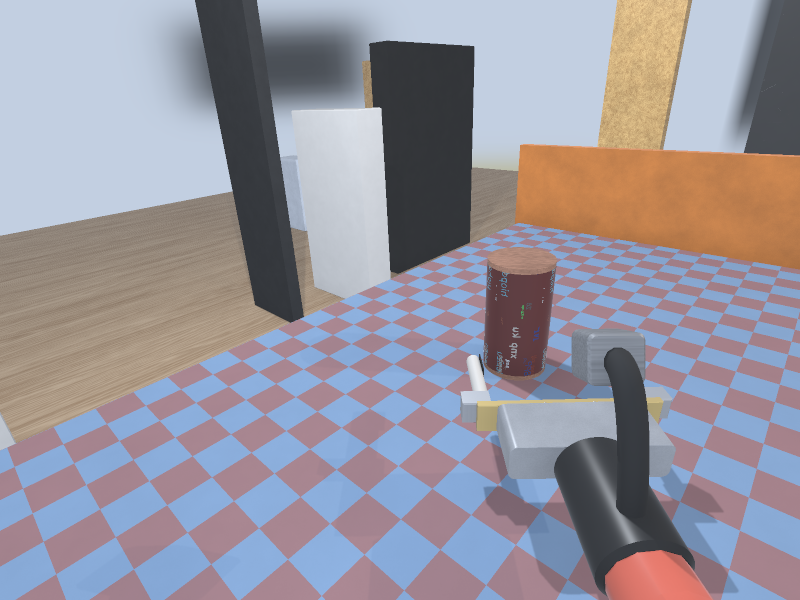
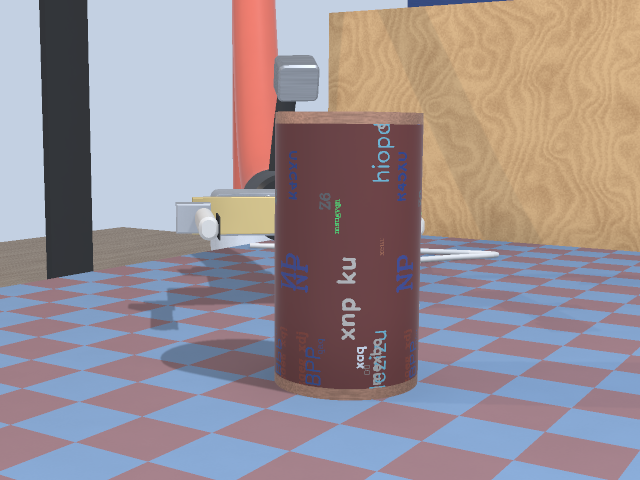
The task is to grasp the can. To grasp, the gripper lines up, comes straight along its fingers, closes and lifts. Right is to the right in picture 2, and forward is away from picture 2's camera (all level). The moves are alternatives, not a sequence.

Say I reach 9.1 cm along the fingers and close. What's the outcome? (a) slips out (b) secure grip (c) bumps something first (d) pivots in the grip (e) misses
b

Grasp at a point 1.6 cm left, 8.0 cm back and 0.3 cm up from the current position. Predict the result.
A finger hits the can on the way in.

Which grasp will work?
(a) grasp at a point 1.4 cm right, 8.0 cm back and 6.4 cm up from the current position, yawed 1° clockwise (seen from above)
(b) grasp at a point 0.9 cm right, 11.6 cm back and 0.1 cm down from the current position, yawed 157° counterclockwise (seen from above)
(a)

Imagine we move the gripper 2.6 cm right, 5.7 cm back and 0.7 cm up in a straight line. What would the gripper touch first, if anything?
Nothing

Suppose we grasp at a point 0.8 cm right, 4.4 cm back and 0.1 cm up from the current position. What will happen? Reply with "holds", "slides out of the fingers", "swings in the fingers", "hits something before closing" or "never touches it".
never touches it

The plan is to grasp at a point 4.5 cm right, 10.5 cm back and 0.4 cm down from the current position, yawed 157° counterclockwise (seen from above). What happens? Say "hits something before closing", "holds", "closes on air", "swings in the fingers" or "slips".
hits something before closing

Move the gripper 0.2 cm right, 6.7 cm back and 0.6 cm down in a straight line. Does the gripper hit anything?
No.

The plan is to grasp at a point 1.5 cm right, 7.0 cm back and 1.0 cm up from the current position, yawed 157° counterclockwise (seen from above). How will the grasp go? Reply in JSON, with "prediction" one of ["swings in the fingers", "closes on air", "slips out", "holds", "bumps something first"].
{"prediction": "holds"}

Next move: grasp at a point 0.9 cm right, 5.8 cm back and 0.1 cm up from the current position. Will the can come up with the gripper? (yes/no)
no

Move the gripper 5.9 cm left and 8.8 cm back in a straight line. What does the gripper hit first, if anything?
The can

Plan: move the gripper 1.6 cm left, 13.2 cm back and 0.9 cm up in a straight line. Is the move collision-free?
No.

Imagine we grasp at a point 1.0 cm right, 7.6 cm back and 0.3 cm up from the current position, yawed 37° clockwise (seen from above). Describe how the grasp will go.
It's held firmly, and lifts cleanly.

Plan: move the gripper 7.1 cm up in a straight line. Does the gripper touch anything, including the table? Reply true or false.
false

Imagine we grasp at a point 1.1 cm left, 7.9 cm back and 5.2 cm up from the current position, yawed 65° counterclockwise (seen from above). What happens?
It slips out as the fingers close.

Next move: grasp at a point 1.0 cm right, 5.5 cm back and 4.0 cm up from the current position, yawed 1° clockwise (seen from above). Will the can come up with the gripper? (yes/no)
no
